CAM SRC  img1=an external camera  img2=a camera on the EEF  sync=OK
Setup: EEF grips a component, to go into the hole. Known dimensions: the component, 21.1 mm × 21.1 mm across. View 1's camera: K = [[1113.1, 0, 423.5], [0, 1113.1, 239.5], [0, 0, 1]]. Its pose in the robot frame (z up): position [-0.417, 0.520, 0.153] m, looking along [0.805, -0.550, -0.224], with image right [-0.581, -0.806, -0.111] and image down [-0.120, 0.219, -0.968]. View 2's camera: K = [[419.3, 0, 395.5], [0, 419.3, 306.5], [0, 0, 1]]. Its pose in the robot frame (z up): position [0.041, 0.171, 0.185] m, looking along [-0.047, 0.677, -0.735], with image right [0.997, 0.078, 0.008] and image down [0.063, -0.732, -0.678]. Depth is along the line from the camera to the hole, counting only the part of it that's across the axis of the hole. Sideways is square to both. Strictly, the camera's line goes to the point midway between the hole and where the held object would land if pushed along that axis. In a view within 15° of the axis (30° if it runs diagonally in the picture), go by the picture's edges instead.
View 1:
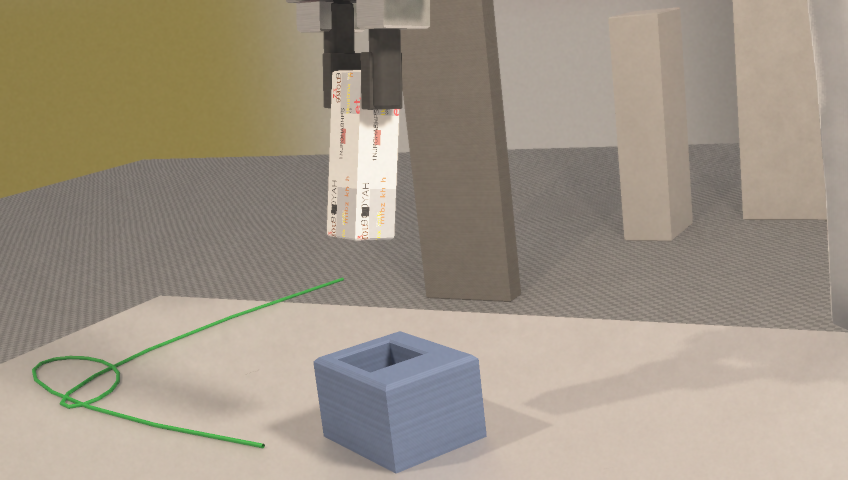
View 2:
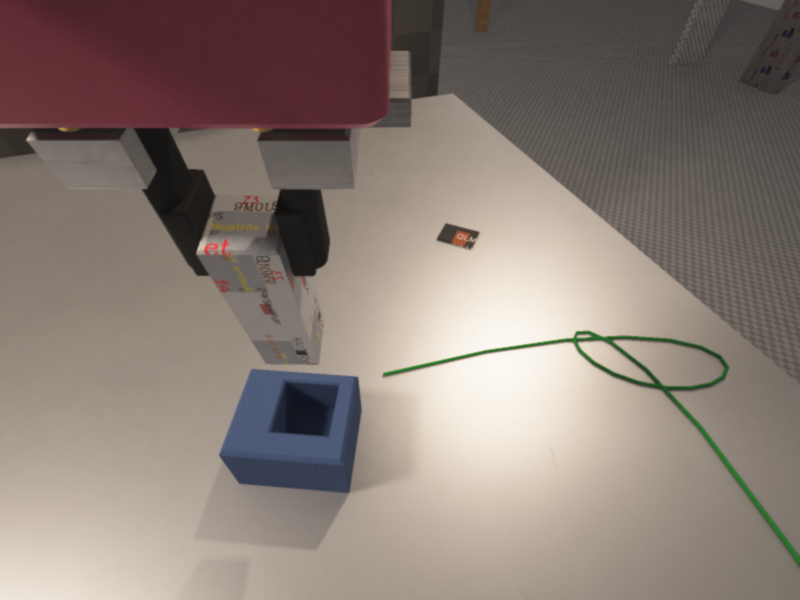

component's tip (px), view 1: [360, 237]
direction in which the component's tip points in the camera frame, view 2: [-0.01, 0.51, 0.86]
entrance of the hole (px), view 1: [380, 355]
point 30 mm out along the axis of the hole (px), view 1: [372, 290]
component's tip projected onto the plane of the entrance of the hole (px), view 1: [375, 353]
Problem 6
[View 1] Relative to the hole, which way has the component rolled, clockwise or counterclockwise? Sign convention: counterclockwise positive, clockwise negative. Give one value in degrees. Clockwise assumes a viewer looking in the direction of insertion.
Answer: 4
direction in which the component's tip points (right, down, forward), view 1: [-0.04, 1.00, 0.09]
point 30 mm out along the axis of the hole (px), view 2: [296, 373]
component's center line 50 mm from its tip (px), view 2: [265, 270]
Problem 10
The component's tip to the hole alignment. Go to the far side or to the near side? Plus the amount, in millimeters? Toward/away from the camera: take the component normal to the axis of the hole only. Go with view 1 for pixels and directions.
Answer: near side, 3.4 mm
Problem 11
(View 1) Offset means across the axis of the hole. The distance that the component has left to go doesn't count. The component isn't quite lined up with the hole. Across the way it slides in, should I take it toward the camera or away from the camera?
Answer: toward
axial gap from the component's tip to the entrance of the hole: 53.7 mm
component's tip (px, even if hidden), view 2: [296, 341]
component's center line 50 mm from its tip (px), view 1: [364, 123]
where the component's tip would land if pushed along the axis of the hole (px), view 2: [314, 407]
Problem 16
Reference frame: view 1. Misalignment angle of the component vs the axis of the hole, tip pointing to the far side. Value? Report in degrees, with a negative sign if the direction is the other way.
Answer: -7
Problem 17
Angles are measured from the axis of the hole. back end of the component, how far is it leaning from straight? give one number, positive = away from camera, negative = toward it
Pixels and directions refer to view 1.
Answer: +7°
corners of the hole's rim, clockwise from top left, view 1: [336, 357], [389, 340], [425, 352], [371, 371]
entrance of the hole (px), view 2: [306, 406]
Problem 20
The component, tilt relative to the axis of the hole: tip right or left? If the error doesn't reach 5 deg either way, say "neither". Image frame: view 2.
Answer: neither
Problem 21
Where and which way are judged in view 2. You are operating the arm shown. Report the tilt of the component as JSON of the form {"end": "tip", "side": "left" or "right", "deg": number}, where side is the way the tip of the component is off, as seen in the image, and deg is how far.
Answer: {"end": "tip", "side": "right", "deg": 4}
